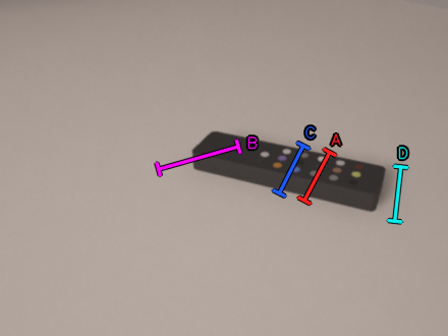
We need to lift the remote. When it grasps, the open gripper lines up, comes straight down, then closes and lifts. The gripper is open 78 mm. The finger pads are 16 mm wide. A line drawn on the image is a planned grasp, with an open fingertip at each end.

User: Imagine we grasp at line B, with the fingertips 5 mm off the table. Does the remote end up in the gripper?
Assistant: No.
